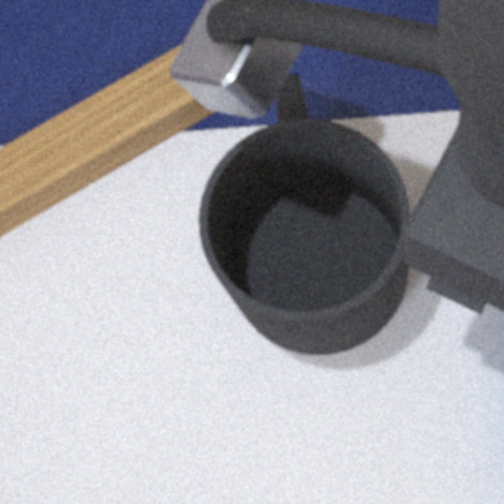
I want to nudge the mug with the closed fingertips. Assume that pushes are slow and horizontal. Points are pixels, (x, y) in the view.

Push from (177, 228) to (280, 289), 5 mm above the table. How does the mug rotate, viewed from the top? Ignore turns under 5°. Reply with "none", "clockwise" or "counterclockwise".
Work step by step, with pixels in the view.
In the view, it goes mostly right.
The center of mass is at (312, 237). Projected to the push's height, it's at (317, 253).
The push's line passes below the center of mass.
Pushing right, below the center of mass, turns it counterclockwise.
Answer: counterclockwise
